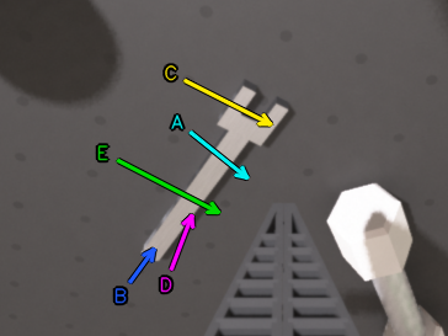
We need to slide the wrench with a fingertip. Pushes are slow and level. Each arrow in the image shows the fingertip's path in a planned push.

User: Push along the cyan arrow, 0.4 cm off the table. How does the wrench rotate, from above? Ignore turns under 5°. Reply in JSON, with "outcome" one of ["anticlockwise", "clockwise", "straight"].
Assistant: {"outcome": "clockwise"}
